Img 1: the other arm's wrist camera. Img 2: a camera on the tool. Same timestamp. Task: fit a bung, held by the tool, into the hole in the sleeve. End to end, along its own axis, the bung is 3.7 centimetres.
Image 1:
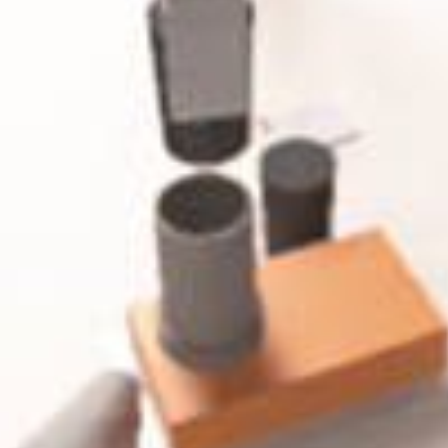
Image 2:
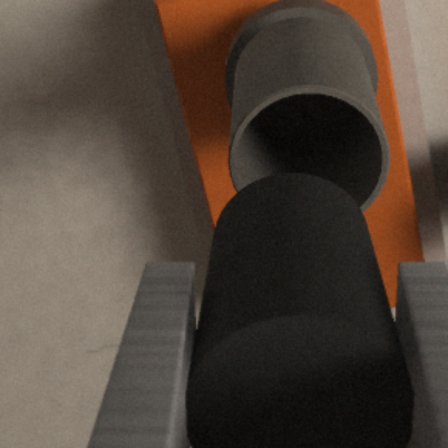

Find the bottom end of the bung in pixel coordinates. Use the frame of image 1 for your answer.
[207, 138]
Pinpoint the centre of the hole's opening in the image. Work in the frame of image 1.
[203, 203]
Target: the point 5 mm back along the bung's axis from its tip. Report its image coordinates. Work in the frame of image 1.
[206, 122]
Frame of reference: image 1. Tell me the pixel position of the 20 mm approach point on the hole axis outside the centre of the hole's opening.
[199, 142]
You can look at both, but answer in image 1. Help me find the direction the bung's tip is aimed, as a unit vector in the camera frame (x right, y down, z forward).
[0.01, 0.87, 0.50]
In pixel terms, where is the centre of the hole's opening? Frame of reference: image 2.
[309, 161]
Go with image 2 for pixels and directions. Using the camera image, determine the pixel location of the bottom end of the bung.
[291, 243]
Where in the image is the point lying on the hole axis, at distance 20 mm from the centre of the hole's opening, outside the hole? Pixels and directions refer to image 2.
[314, 219]
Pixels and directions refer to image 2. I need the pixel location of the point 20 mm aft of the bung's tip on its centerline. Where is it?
[295, 323]
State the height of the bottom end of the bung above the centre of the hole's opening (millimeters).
23.9
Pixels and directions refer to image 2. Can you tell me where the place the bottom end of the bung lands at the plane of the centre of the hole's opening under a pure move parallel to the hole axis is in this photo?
[287, 171]
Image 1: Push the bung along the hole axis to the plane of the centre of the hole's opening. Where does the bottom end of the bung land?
[211, 211]
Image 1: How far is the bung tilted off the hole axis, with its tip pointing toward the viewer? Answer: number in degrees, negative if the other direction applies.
0
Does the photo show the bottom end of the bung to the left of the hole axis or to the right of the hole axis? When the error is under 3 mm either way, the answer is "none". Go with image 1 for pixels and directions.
none
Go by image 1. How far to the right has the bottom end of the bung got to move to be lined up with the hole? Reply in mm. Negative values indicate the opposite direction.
-2.1
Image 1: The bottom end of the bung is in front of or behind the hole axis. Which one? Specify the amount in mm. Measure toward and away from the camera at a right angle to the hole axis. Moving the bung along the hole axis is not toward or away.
3.3 mm in front
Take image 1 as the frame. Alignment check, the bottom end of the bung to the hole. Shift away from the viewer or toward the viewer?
Away
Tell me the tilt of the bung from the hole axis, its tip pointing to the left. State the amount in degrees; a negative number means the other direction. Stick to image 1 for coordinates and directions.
0
